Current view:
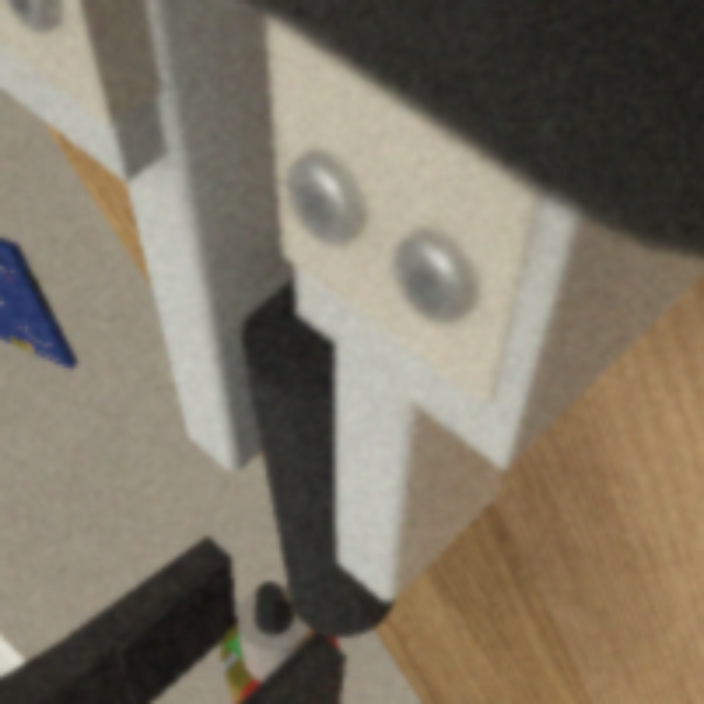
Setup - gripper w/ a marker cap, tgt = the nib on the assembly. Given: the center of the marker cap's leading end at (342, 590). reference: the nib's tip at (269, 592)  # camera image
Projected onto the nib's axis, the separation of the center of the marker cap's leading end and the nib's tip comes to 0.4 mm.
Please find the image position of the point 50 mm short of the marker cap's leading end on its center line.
(322, 350)

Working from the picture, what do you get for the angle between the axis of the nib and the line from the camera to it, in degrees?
26°

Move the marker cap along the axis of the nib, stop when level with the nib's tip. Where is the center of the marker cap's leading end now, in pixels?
(343, 591)

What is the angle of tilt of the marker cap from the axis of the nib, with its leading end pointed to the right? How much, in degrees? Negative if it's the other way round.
1

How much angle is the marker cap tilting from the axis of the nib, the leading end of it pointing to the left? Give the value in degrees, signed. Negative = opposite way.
-1

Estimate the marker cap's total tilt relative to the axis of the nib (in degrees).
2°
